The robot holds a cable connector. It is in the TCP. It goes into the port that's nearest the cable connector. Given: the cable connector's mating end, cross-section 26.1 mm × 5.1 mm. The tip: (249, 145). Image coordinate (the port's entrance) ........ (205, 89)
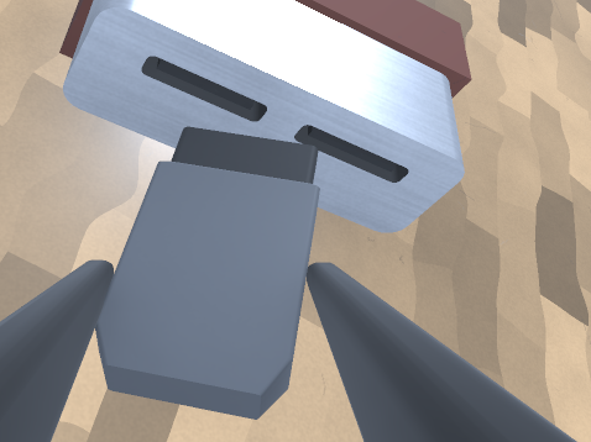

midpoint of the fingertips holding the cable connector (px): (210, 274)
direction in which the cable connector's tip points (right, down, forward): [0.20, -0.66, 0.73]
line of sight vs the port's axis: 42 degrees
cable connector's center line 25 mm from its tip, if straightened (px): (239, 251)
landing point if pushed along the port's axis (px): (253, 105)
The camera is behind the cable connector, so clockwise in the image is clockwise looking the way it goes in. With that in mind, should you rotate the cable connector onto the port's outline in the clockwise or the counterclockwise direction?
Rotate it in the clockwise direction.
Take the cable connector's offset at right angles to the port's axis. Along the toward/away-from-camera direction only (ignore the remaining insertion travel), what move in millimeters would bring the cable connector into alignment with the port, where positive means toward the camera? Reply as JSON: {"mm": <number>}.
{"mm": 2.5}
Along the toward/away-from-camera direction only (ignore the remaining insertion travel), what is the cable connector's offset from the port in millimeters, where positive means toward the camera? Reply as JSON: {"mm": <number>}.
{"mm": -2.5}
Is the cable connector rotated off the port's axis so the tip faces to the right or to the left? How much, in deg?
7 degrees right
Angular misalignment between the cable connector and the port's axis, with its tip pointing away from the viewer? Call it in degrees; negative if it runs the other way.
3
